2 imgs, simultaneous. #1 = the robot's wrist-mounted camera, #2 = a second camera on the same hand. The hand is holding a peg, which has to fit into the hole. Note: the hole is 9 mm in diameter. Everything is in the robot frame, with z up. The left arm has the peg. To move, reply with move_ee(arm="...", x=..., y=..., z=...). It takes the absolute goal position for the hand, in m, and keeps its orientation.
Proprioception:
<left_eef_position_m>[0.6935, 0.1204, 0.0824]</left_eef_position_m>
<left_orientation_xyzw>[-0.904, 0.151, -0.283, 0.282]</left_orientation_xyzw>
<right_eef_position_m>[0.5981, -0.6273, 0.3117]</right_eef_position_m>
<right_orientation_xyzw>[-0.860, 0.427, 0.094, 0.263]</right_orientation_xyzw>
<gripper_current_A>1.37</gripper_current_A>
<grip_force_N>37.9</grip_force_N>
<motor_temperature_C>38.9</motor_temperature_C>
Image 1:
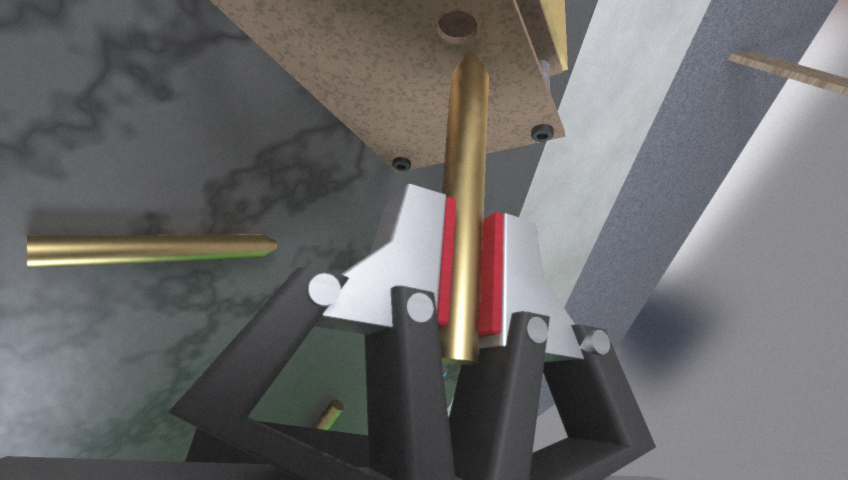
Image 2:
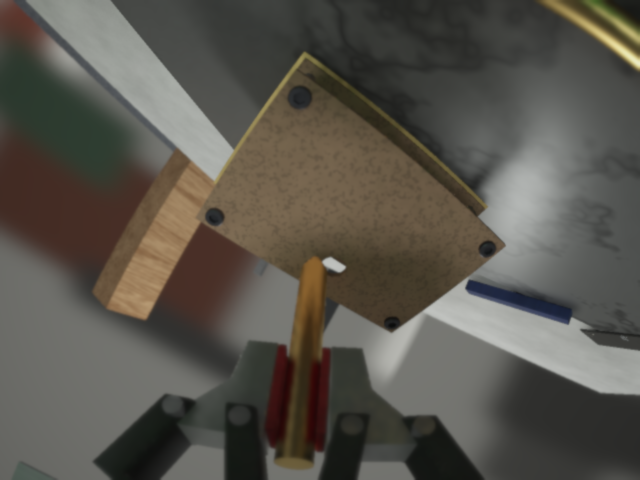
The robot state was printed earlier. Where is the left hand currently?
[0.6935, 0.1204, 0.0824]
